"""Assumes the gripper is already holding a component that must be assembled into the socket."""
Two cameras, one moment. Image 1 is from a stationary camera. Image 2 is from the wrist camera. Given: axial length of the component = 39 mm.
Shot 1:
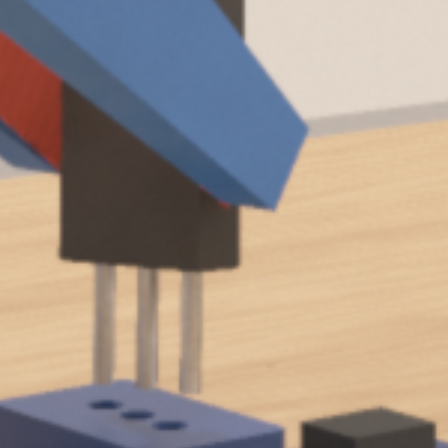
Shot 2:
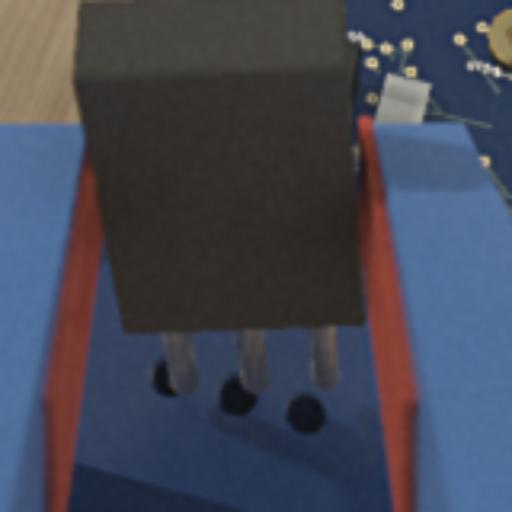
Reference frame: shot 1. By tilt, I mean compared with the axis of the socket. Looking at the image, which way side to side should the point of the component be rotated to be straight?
Right

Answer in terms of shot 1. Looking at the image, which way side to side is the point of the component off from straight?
Left

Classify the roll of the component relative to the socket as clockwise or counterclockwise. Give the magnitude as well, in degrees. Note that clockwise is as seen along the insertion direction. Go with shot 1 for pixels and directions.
counterclockwise, 16.1 degrees

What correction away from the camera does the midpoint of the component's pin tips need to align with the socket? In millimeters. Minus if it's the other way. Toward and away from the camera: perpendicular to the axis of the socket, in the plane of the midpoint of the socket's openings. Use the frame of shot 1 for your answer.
0.9

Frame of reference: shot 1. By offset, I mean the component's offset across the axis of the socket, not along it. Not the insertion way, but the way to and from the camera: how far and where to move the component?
0.9 mm farther from the camera

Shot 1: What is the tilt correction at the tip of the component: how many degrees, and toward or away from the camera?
6.7° away from the camera

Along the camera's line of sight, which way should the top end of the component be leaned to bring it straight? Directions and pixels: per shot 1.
Toward the camera
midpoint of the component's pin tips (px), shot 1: (146, 388)
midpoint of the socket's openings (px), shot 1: (137, 415)
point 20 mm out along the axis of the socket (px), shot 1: (134, 200)
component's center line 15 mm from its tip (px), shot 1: (149, 224)
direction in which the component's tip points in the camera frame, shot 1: [-0.02, 1.00, 0.05]
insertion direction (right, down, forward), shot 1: [0.01, 0.99, 0.17]
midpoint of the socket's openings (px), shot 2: (238, 394)
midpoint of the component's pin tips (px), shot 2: (255, 380)
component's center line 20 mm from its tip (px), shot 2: (234, 217)
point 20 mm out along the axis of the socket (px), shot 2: (230, 265)
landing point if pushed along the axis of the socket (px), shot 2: (256, 396)
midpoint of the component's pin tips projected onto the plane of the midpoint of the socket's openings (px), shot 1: (146, 417)
